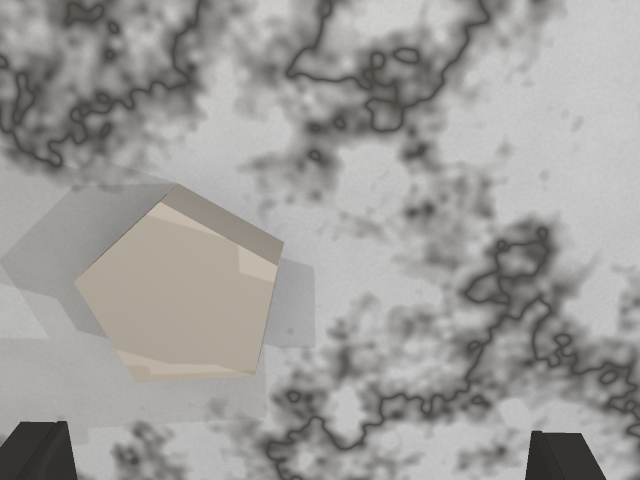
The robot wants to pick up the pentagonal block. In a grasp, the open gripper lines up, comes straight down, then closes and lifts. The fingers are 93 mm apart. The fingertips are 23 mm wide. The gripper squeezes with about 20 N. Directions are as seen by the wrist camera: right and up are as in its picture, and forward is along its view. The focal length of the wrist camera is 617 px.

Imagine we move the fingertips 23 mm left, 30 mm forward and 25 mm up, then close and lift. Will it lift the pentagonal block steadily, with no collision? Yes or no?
Yes

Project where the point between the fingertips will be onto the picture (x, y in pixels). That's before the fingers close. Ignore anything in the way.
[209, 329]
